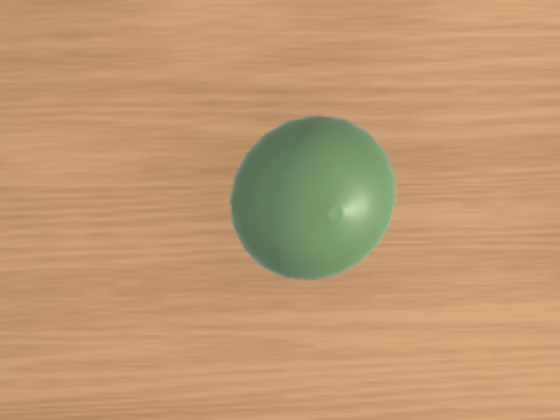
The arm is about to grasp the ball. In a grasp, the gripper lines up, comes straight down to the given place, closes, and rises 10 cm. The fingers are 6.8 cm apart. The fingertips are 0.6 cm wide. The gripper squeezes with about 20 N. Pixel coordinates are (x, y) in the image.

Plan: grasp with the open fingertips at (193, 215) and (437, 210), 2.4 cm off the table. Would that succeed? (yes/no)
yes
